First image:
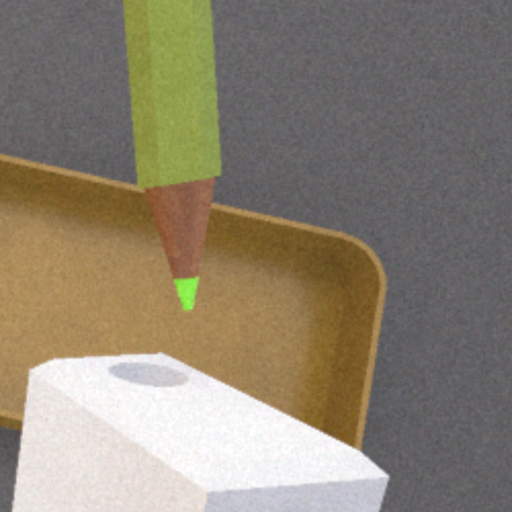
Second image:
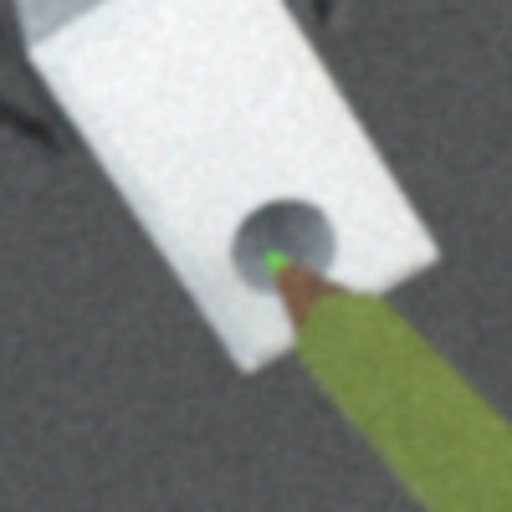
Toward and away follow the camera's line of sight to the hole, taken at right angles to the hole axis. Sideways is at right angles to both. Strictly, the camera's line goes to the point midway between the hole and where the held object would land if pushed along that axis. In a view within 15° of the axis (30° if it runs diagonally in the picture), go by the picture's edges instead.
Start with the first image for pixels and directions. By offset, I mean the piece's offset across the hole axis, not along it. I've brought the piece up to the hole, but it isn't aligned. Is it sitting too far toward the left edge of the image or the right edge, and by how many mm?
The right edge, 2.6 mm
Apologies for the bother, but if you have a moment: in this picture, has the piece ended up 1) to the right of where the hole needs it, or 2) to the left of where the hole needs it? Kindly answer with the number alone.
1
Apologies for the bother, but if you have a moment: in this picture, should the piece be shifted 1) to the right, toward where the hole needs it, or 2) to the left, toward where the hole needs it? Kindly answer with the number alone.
2
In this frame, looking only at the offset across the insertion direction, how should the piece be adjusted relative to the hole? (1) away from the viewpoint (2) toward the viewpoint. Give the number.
1
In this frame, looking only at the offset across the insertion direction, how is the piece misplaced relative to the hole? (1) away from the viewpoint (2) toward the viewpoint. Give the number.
2
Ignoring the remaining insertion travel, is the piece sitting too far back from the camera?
No.
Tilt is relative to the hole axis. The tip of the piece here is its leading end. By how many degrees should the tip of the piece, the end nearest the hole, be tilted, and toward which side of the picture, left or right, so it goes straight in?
13° to the left
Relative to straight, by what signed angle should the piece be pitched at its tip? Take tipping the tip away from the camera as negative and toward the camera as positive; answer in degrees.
-4°
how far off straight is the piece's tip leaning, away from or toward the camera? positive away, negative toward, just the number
-4°
